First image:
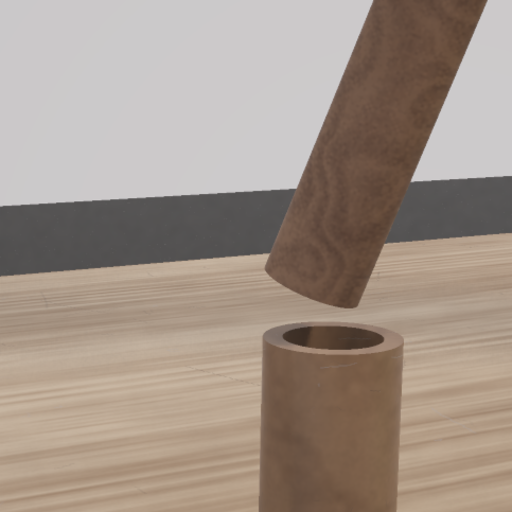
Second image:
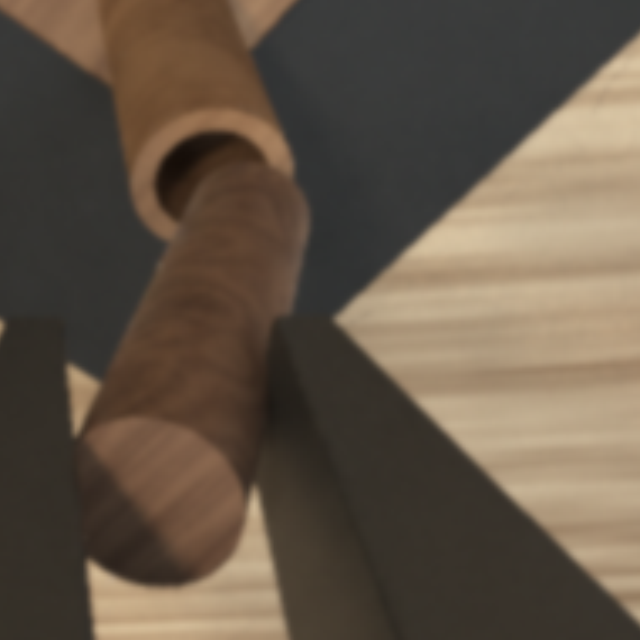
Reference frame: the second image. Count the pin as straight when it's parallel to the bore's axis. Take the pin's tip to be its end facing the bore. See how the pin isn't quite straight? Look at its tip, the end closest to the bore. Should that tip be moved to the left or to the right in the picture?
Left
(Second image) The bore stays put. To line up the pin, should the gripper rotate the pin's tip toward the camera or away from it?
Rotate the tip 17° toward the camera.
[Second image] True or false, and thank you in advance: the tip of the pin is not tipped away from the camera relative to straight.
False
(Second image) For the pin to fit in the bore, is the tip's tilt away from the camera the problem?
Yes
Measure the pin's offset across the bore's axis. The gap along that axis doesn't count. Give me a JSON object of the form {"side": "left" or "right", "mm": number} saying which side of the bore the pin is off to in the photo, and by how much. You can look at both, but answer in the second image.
{"side": "right", "mm": 3}
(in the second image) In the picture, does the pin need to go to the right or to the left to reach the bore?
It needs to go to the left.
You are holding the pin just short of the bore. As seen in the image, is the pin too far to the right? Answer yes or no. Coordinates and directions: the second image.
Yes
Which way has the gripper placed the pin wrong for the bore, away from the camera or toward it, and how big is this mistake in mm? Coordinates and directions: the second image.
Away from the camera, 2 mm.
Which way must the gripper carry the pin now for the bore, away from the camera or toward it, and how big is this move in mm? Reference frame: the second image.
Toward the camera, 2 mm.
